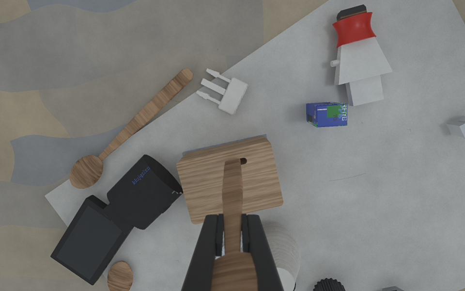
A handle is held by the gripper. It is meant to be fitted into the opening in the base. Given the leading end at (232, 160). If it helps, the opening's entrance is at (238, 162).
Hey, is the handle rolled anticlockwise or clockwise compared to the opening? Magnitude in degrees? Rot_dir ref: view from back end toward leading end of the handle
clockwise, 1°
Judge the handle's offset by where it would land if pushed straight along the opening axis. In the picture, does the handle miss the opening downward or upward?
It misses upward in the picture.
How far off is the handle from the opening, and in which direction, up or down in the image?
2.4 mm up
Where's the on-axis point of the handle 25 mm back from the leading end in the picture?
(232, 169)
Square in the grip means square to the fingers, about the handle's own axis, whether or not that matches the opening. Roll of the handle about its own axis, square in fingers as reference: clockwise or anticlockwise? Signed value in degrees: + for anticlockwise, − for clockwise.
13
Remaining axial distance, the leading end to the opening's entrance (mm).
Hard to tell from nearly end-on: about 0 to 13 mm. A side view would help.
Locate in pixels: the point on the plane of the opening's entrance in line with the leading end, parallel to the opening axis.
(232, 159)
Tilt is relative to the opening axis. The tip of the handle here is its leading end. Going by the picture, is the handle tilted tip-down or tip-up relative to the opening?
tip-up
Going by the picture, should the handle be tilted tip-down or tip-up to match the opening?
tip-down
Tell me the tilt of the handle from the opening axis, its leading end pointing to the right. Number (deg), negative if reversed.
0
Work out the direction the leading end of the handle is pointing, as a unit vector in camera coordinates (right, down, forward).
[0.00, -0.22, 0.98]
